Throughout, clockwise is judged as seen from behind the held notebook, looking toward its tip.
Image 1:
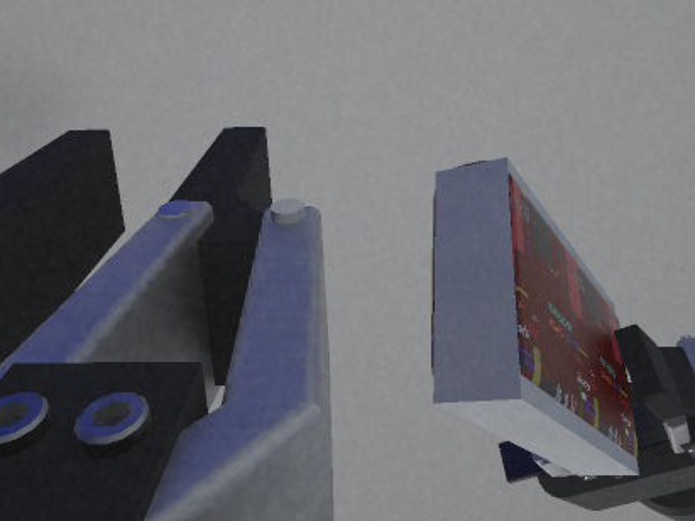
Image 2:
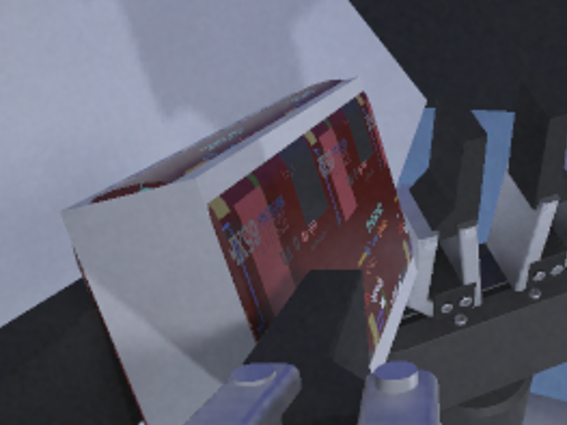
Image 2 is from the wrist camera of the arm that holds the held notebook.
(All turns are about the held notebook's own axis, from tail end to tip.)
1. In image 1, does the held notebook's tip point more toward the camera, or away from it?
Toward
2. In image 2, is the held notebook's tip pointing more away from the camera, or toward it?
Away
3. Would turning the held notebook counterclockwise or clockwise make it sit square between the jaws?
Clockwise
